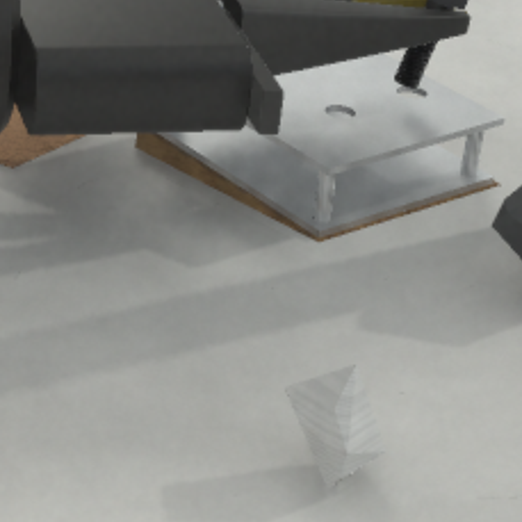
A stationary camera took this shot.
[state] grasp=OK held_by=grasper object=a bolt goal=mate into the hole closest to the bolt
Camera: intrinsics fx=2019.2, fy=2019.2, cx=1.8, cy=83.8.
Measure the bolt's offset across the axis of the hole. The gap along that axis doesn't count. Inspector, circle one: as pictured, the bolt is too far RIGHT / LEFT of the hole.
Left

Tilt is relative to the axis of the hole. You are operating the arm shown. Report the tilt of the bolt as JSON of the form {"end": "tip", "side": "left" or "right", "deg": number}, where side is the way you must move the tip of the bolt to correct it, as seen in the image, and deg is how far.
{"end": "tip", "side": "right", "deg": 14}

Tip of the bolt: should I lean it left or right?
Right.

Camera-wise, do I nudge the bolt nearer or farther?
farther
